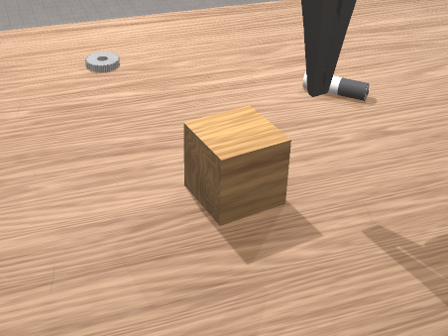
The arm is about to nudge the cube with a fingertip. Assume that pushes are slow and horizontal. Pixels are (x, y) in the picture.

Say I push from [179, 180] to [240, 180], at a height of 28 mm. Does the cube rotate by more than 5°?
Yes.
